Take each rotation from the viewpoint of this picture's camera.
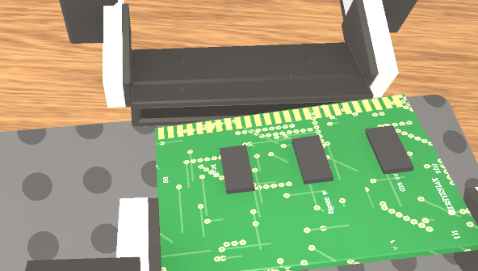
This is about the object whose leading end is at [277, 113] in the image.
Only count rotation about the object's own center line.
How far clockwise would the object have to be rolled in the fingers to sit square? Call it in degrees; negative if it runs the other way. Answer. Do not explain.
+8
